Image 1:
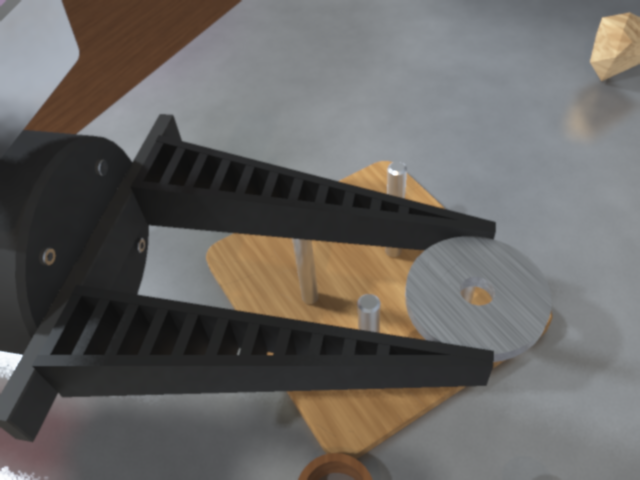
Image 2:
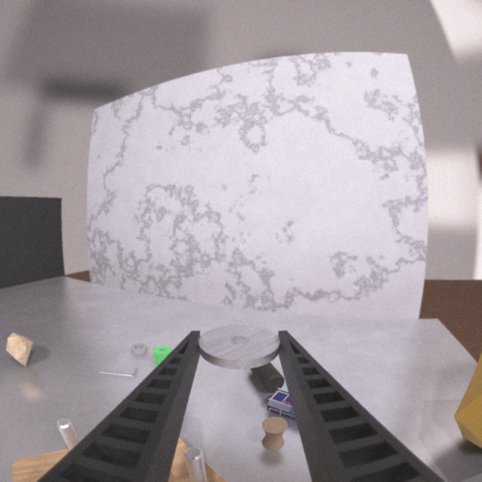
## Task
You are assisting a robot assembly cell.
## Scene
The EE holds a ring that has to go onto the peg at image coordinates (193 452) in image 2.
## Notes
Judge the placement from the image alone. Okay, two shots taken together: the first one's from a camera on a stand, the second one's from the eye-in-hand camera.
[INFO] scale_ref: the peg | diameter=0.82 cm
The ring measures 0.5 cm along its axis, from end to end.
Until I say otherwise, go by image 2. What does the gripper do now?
Move the ring 23.7 mm left and 29.9 mm towards the camera. Then push it straight on.
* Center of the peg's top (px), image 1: (368, 301)
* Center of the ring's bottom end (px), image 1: (474, 300)
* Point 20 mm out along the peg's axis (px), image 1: (368, 268)
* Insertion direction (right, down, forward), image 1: [0.08, 0.63, 0.77]
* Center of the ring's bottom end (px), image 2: (239, 348)
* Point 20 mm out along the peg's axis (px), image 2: (188, 423)
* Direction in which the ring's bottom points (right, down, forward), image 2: [0.00, 1.00, 0.08]
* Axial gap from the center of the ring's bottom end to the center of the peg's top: 39.6 mm
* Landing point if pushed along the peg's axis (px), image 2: (239, 409)
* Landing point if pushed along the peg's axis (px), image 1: (458, 366)
